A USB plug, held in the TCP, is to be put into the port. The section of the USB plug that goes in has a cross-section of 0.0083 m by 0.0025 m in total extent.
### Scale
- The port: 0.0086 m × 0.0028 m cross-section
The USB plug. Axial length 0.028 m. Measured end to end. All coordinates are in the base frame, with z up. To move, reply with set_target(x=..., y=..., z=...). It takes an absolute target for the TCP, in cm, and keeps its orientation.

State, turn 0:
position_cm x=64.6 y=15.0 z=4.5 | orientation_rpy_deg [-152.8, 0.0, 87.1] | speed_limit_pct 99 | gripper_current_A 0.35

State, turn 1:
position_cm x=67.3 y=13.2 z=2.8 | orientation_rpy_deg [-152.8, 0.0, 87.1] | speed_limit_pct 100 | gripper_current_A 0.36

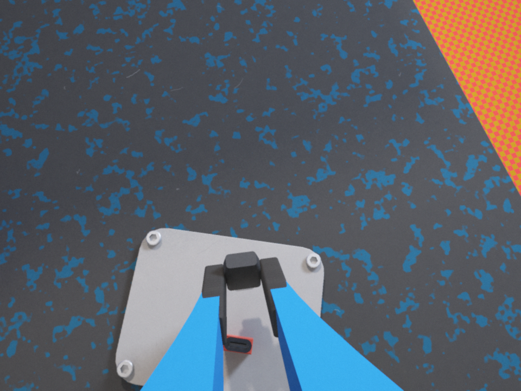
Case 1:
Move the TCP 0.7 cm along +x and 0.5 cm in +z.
set_target(x=68.0, y=13.2, z=3.3)
